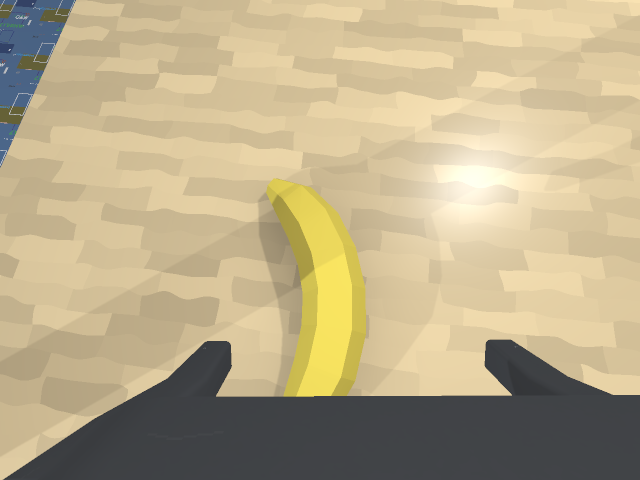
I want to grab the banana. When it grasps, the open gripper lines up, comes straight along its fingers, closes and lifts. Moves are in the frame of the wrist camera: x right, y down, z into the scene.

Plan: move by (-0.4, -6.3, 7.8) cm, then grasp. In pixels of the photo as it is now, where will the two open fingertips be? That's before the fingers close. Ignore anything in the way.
(260, 187) and (406, 185)

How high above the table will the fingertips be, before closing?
3.7 cm

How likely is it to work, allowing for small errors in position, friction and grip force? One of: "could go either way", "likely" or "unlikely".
unlikely
